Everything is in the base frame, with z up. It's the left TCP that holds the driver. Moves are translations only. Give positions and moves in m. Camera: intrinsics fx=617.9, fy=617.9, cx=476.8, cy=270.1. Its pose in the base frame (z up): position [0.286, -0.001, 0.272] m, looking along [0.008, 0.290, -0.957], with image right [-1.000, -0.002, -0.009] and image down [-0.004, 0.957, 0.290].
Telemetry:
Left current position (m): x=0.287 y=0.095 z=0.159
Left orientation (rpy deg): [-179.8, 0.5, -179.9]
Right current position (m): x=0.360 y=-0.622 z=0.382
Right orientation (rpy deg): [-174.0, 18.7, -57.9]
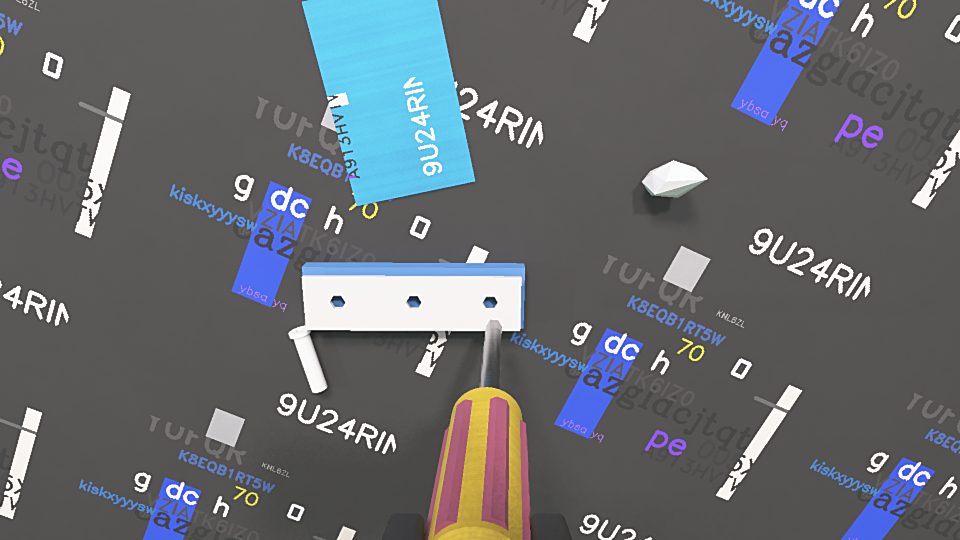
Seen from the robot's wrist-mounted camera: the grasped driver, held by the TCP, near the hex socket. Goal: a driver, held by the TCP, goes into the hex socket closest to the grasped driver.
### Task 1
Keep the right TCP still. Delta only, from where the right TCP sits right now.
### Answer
x=0.000 y=0.000 z=0.000
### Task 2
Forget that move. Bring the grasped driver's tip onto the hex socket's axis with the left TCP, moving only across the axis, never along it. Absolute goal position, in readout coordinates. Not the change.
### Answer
x=0.288 y=0.091 z=0.159
